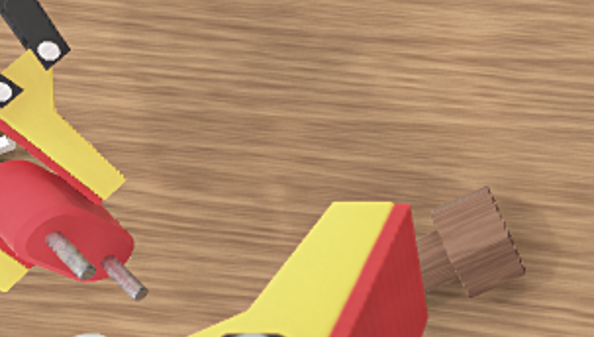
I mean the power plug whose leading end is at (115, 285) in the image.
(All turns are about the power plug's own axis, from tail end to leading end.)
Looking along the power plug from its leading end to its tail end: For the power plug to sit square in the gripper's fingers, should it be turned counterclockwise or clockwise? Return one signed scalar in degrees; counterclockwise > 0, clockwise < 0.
-8
